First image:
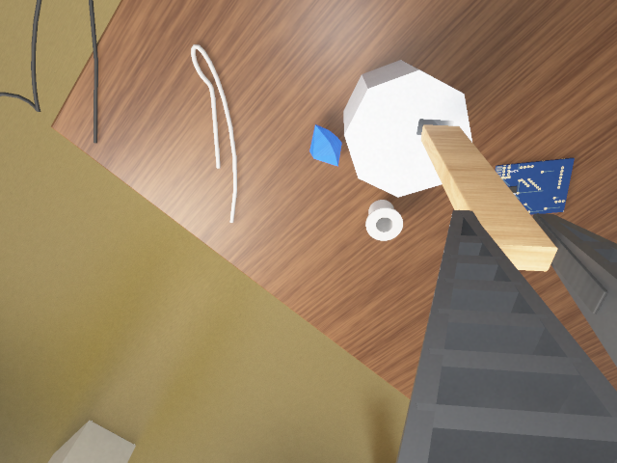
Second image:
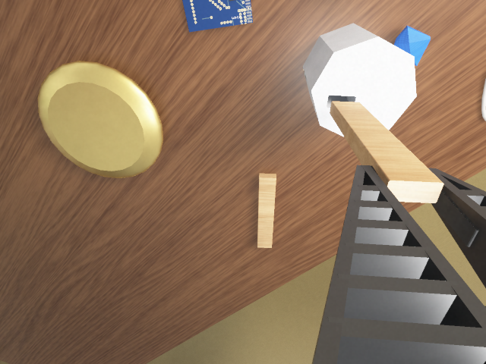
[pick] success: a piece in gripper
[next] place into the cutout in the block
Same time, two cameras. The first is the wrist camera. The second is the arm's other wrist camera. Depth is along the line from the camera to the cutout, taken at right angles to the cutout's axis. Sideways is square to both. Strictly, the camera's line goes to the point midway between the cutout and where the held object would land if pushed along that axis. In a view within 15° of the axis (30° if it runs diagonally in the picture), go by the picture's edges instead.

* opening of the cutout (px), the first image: (435, 127)
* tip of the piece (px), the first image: (440, 133)
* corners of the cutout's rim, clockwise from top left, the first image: (419, 118), (454, 120), (450, 136), (416, 134)
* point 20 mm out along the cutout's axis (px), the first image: (444, 137)
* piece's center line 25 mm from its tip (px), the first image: (451, 152)
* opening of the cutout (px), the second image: (341, 102)
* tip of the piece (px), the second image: (344, 108)
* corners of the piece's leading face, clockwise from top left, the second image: (331, 101), (360, 102), (357, 114), (329, 113)
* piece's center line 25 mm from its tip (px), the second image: (354, 120)
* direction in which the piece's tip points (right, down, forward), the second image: [0.07, -0.49, 0.87]
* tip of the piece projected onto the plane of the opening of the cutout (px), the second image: (341, 101)
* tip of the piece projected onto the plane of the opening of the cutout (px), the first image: (434, 128)

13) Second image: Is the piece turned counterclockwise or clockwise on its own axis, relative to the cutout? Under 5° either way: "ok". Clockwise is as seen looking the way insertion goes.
ok

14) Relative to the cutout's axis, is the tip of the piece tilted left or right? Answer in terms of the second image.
left

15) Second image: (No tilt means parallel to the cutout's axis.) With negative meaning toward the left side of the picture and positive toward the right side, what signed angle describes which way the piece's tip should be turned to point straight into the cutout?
+3°

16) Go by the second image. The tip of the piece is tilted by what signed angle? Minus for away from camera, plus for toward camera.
-4°

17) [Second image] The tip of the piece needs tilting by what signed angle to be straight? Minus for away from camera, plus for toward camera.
+4°

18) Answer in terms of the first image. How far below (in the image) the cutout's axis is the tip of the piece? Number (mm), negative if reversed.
0.1
